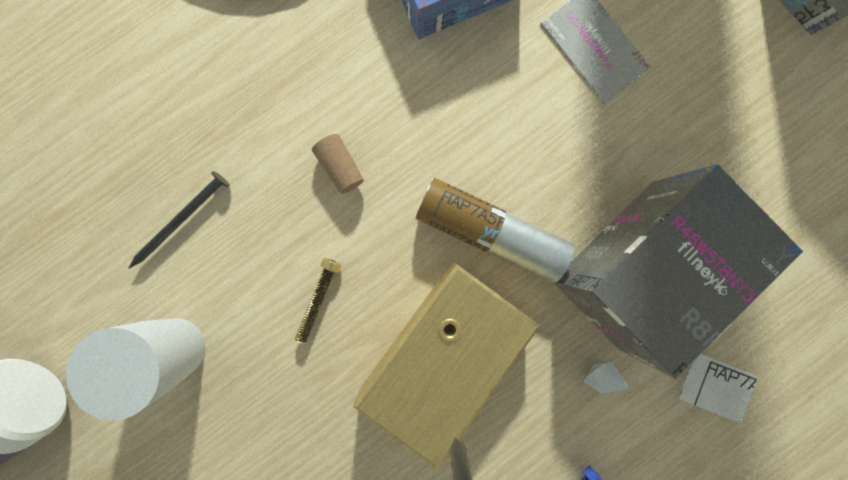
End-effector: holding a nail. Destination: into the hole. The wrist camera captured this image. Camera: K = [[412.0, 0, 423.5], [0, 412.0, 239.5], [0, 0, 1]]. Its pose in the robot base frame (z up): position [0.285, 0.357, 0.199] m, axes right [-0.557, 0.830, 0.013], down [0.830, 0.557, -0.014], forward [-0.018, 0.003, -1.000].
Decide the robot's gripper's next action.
Swing the nail's back end 2° up in the image, pivoting on its tip. Move the nail 3.5 mm right and 14.8 mm up in the image. Then slide it straight in.
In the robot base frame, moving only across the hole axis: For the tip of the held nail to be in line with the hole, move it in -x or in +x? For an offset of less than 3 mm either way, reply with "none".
-x
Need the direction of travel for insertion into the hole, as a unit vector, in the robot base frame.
[0.00, 0.00, -1.00]
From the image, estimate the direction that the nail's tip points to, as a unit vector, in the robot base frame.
[-0.03, -0.02, -1.00]
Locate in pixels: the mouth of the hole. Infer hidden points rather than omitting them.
(450, 330)
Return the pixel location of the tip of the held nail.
(455, 438)
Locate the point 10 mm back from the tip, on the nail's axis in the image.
(459, 459)
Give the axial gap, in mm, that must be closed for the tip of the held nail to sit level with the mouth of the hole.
Unclear when looking along the axis: roughly 49 to 68 mm. A side view would help.
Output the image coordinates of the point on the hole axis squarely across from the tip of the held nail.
(468, 380)
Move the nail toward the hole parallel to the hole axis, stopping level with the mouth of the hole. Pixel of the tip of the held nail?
(441, 366)
